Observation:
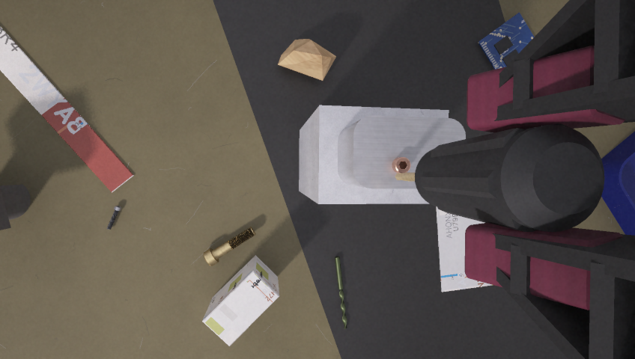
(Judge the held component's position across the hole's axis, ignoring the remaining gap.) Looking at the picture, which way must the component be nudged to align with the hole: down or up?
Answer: Up

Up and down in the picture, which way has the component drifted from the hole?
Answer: Down

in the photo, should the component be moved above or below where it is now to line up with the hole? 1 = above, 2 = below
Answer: 1

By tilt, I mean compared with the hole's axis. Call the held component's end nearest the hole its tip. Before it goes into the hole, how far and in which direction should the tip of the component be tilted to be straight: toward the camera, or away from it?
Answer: 6° toward the camera

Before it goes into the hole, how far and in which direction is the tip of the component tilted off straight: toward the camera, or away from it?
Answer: 6° away from the camera

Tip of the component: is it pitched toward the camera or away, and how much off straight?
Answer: Away, 6°

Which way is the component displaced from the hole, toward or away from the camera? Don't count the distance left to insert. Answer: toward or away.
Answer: toward
